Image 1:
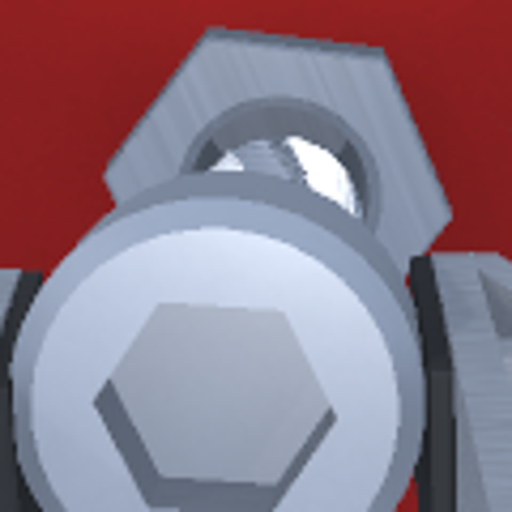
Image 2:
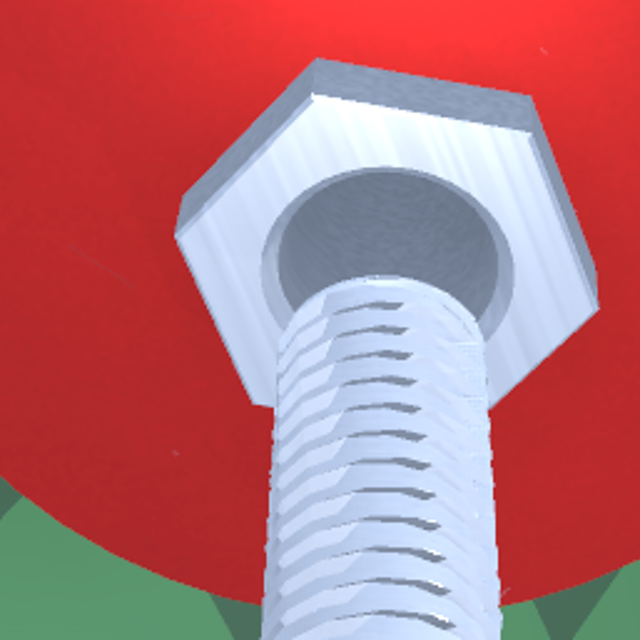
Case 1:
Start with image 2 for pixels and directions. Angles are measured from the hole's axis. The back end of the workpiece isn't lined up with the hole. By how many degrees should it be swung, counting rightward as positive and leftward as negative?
-2°

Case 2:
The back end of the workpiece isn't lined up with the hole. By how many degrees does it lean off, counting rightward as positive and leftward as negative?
+2°

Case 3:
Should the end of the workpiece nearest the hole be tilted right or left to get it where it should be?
right

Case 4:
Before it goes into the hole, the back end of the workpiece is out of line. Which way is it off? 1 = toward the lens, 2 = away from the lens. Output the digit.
2

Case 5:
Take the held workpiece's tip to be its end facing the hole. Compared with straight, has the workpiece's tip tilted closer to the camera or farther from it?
Closer to the camera.
